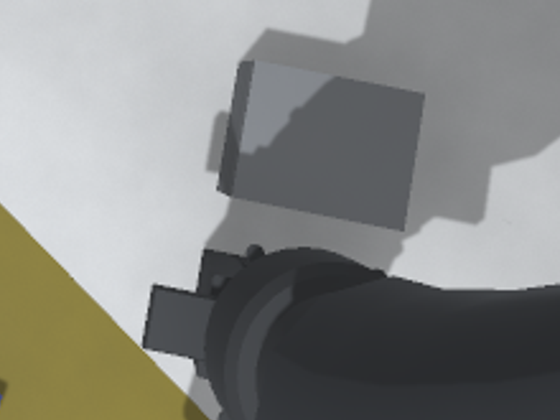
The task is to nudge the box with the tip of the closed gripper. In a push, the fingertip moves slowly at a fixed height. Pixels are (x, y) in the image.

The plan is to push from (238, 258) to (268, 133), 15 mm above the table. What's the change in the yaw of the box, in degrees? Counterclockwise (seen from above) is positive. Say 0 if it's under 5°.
-30
